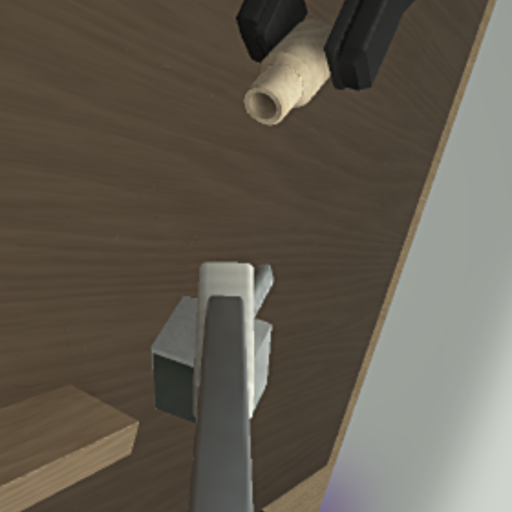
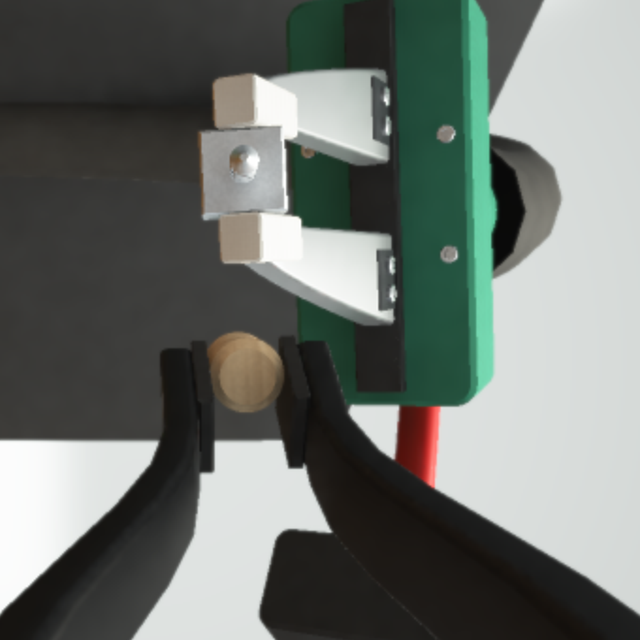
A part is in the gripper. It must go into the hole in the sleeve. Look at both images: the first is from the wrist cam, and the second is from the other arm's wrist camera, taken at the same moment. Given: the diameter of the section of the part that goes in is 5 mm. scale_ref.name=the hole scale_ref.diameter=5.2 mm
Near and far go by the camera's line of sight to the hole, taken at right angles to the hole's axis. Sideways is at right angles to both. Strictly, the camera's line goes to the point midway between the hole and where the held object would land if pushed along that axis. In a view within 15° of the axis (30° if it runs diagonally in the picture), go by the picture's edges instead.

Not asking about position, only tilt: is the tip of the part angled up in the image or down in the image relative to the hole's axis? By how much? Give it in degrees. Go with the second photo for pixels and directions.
0°
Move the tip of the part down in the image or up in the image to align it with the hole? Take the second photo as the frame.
down
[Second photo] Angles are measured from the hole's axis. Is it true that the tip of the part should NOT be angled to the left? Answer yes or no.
yes
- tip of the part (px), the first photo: (266, 266)
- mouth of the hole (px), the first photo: (262, 106)
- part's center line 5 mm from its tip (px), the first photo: (257, 283)
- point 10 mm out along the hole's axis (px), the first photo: (235, 136)
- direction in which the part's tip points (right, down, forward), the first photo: [0.40, -0.60, 0.69]
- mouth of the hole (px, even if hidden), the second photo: (231, 360)
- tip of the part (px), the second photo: (244, 157)
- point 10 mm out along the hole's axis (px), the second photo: (226, 355)
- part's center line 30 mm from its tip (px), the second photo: (242, 176)
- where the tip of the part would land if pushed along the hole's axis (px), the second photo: (246, 155)
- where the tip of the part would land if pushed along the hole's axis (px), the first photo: (273, 257)
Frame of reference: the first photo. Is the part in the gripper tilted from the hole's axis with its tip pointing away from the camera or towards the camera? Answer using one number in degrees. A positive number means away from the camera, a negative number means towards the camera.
3
